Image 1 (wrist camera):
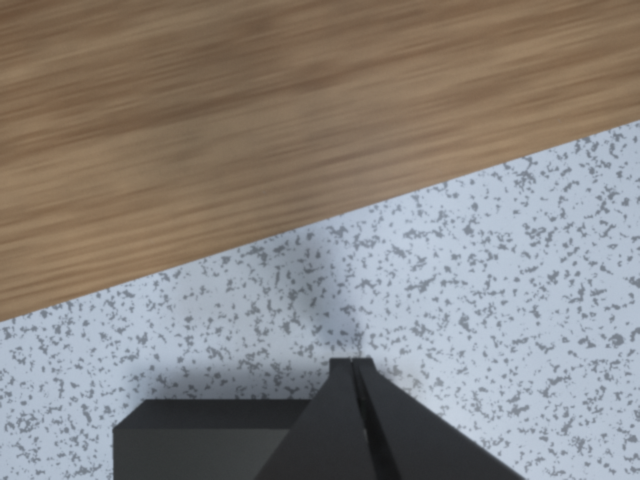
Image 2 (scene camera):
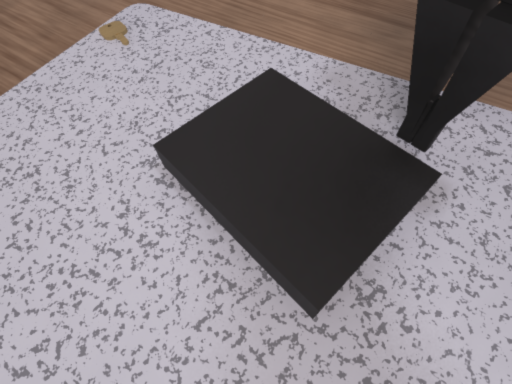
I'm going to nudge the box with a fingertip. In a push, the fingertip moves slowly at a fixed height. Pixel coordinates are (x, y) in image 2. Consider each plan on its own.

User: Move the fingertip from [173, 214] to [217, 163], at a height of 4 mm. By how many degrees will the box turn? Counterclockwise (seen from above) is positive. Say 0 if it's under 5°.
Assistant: -17

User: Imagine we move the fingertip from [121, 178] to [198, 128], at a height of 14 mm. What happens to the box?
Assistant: It slides, and turns clockwise by about 20° (seen from above).

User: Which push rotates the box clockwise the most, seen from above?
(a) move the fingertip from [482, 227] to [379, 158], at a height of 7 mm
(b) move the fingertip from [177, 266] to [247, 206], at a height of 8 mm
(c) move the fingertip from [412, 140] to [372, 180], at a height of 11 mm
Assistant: (c)

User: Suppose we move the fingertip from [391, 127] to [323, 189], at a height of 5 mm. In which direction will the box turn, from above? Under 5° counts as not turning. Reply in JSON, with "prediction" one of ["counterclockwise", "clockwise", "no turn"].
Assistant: {"prediction": "clockwise"}

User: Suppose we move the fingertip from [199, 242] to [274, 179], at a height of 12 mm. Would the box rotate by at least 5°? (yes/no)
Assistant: no

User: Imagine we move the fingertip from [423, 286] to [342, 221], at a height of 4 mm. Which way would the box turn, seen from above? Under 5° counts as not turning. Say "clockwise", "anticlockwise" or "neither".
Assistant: neither

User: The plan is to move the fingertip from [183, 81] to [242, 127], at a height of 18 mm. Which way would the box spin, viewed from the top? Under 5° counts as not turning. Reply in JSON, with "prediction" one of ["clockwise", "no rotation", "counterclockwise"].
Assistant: {"prediction": "no rotation"}

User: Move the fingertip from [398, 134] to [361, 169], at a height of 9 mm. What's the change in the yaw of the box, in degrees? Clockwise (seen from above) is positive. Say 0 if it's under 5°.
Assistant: 8
